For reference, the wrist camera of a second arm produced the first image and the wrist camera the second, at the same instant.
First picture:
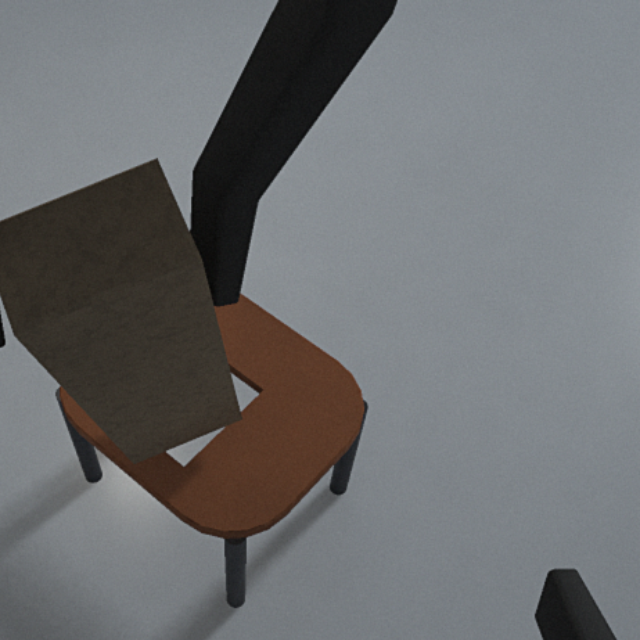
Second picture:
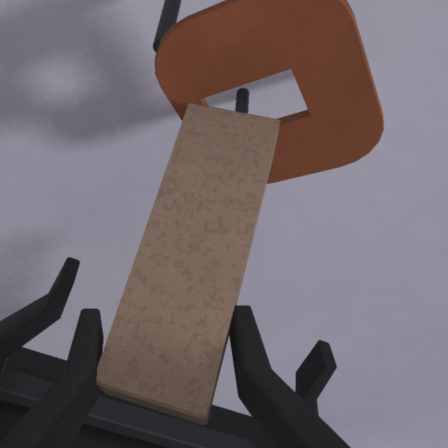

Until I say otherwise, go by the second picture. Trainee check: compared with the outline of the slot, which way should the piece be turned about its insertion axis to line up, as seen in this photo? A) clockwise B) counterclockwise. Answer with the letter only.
B
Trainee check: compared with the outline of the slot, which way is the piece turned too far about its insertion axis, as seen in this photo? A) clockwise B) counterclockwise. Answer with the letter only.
A
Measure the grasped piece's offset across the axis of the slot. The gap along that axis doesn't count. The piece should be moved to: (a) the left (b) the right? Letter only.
b
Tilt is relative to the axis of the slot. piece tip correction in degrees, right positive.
-10
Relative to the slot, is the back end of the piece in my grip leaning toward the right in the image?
No
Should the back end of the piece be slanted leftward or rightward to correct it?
It should be slanted rightward.
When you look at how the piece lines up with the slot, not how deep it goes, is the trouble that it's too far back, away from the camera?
Yes
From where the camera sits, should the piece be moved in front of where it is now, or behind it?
in front
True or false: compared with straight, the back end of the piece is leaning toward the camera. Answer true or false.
false
